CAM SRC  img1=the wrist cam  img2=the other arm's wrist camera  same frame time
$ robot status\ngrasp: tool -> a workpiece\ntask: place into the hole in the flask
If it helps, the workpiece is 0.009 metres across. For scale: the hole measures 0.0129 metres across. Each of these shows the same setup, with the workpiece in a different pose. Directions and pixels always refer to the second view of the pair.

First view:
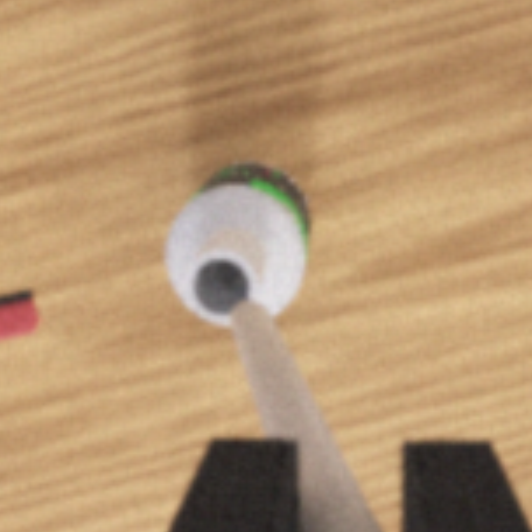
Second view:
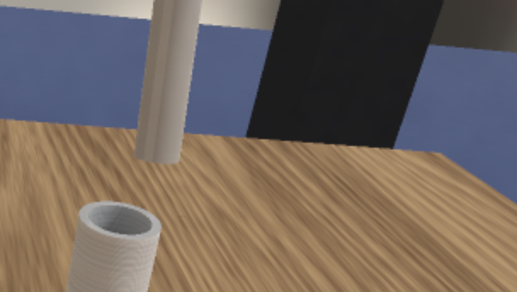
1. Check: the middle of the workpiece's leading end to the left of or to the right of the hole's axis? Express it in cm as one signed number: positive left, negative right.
-0.46
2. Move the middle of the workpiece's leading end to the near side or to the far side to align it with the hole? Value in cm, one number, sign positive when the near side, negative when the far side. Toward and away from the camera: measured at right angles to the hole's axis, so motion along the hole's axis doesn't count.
+0.74
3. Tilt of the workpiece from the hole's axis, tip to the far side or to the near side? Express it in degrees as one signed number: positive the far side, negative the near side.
-8.4
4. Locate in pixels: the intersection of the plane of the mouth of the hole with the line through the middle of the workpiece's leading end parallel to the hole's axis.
x=145, y=209

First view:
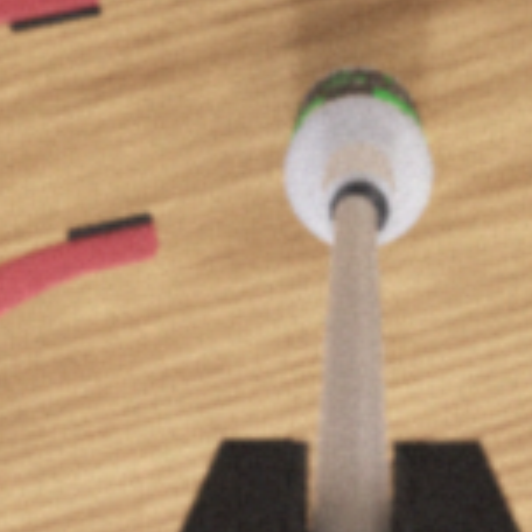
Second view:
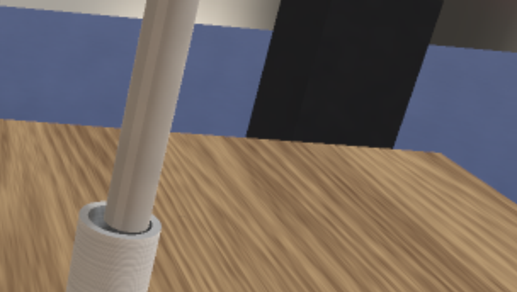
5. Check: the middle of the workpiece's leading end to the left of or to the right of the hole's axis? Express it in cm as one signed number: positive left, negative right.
-0.13
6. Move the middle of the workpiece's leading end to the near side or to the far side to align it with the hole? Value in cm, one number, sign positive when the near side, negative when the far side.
-0.09
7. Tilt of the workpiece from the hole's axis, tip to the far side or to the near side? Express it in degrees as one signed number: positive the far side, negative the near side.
+0.3
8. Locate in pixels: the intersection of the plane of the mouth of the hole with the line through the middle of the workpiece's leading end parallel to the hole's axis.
x=125, y=222
